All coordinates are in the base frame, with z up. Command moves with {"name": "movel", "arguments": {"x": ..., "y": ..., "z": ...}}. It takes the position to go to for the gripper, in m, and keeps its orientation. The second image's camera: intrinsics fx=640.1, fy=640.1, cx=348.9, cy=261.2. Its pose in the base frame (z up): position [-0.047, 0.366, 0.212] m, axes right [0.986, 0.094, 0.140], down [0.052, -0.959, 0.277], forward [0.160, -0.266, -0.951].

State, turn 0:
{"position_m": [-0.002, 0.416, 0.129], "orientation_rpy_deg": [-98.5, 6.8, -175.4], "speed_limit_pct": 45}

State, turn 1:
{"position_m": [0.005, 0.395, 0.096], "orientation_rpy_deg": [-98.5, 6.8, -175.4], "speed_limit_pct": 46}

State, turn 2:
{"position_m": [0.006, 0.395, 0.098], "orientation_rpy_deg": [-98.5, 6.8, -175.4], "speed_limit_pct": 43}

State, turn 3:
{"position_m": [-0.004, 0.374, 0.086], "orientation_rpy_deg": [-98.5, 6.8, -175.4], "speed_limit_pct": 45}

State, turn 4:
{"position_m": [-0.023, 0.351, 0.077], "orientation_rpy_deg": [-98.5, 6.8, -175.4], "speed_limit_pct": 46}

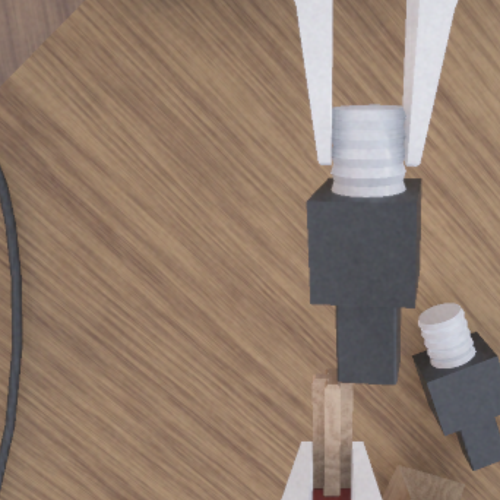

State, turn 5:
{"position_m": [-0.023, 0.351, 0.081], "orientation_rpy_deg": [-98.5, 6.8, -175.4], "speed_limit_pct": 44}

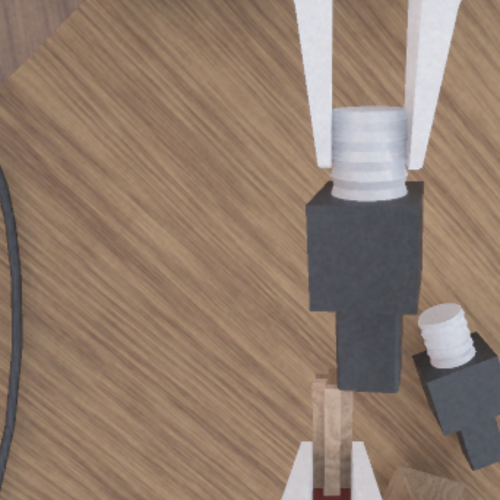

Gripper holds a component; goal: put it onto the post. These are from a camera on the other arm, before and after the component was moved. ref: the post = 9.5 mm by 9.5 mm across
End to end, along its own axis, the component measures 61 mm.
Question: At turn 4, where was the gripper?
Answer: [-0.023, 0.351, 0.077]
